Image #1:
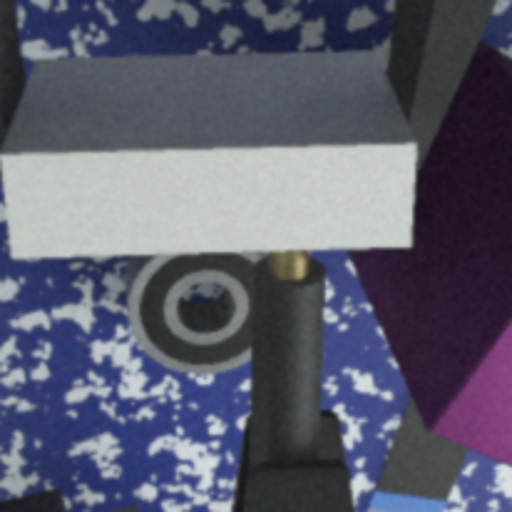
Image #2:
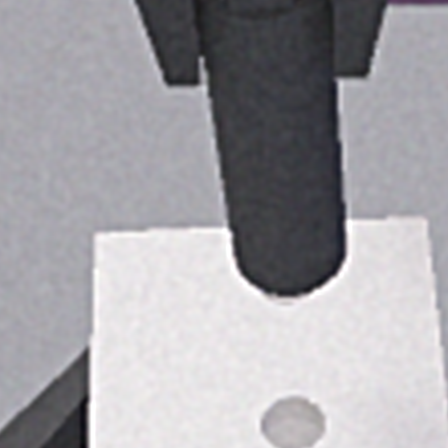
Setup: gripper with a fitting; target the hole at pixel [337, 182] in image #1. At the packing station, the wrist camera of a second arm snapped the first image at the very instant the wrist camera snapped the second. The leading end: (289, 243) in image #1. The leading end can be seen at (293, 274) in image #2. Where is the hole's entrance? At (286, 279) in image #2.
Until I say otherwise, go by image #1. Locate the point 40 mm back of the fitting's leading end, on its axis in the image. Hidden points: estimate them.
(284, 444)
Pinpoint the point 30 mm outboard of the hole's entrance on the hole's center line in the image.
(332, 340)
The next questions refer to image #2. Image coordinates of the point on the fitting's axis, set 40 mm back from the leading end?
(266, 32)
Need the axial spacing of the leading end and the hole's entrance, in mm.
11.3 mm
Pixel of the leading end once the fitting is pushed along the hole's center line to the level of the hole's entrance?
(295, 332)
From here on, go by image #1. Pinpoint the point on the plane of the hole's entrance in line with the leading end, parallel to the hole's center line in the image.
(290, 181)
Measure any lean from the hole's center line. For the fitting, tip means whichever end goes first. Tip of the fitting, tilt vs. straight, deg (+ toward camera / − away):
-3°
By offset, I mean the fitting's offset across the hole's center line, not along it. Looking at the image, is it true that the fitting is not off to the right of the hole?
Yes
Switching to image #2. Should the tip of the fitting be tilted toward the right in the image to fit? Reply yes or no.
no
